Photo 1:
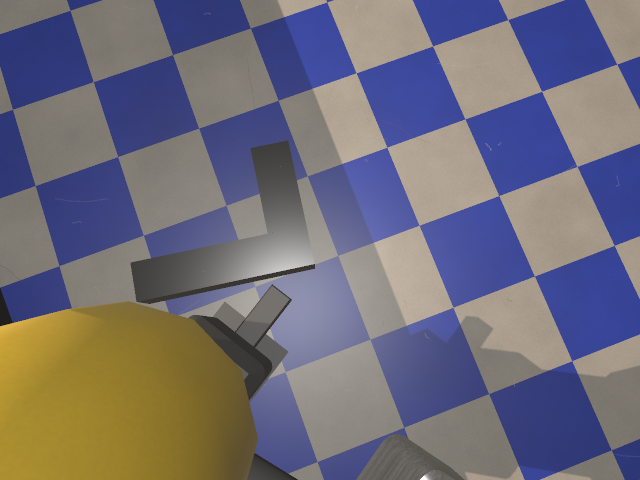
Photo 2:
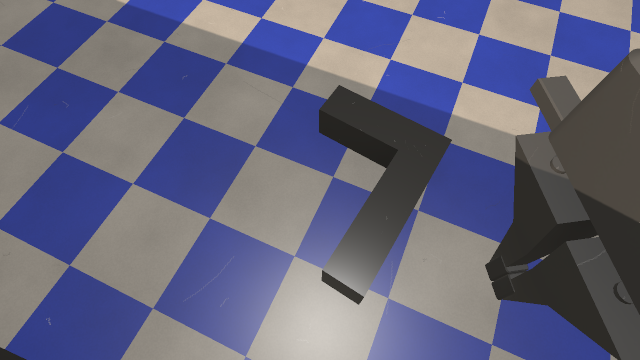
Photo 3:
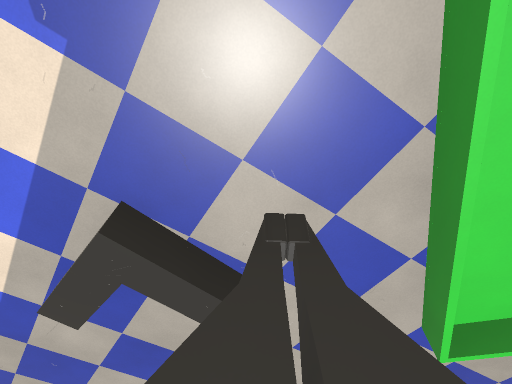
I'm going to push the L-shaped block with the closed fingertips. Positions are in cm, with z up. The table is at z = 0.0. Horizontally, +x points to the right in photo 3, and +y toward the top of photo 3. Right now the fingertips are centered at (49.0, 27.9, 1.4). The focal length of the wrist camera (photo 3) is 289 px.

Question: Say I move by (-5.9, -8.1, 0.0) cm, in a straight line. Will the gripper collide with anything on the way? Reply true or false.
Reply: true
